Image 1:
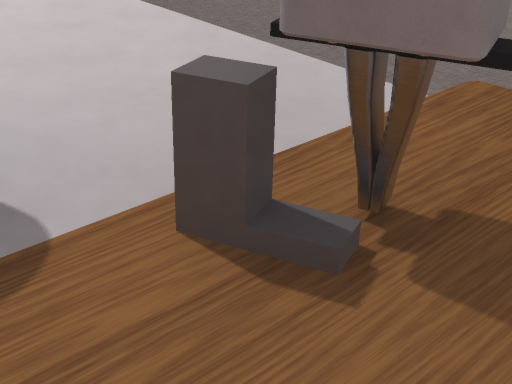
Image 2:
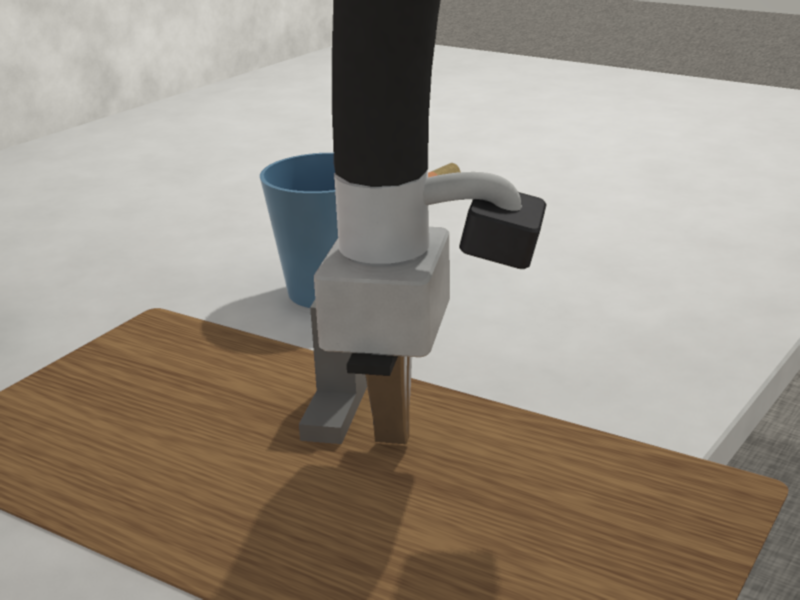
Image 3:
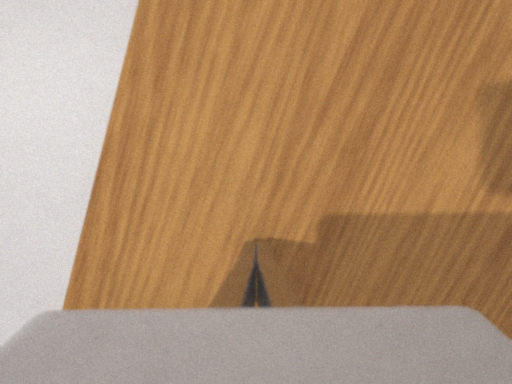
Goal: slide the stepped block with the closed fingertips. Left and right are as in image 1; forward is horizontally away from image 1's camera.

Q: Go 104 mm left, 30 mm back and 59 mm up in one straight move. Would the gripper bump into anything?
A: Yes
